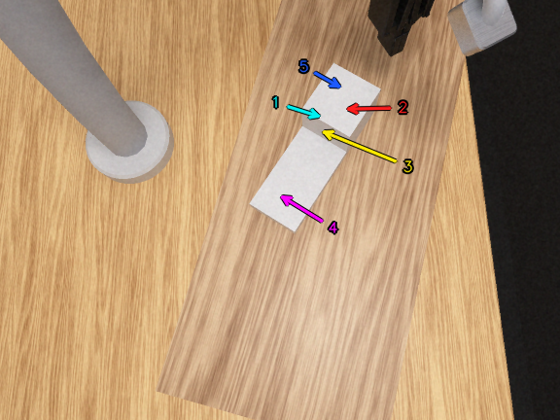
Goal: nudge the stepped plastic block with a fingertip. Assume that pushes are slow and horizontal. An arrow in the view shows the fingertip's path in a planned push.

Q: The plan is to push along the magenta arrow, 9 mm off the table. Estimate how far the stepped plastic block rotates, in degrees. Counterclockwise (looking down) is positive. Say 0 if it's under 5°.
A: -23
